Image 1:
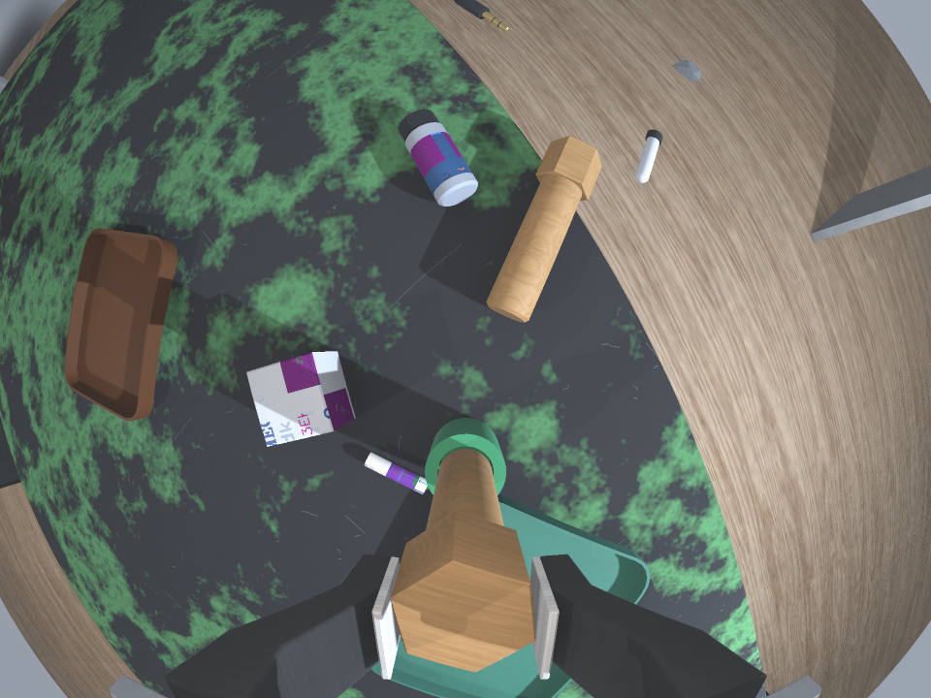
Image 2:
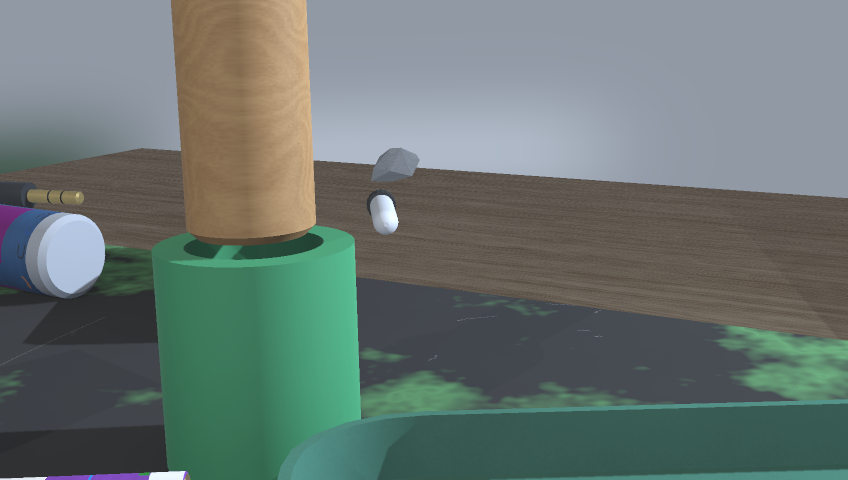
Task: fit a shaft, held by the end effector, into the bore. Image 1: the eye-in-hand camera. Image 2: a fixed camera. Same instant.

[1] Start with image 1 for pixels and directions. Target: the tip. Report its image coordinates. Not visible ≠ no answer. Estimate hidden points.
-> [465, 473]
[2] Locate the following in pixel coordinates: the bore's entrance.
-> [465, 473]
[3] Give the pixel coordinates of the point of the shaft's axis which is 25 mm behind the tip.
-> [465, 489]
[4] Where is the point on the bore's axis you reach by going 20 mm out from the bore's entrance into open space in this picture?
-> [465, 485]
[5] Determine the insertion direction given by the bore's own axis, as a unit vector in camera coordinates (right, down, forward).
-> [0.00, 0.00, 1.00]
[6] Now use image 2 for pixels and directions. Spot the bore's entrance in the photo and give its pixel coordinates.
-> [254, 243]
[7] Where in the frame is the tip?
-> [252, 233]
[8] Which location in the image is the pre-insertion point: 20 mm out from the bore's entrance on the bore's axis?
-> [249, 154]
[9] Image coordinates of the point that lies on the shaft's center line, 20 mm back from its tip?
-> [246, 143]
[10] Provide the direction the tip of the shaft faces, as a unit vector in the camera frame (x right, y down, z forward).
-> [0.02, 0.98, 0.21]
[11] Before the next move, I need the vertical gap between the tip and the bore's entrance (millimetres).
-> 2.1 mm
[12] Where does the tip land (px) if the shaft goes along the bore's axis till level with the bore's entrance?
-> [252, 243]
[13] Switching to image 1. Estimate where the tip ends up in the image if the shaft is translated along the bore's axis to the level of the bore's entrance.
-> [465, 471]
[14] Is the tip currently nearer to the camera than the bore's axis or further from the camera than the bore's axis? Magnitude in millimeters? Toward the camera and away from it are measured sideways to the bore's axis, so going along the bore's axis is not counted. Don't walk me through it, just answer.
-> Nearer, 0.8 mm
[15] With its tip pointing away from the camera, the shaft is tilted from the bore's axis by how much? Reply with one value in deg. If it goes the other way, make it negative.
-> 0
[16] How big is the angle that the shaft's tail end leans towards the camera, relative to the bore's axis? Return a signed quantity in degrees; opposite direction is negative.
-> 0
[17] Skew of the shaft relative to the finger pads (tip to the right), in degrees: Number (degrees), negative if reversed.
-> 0
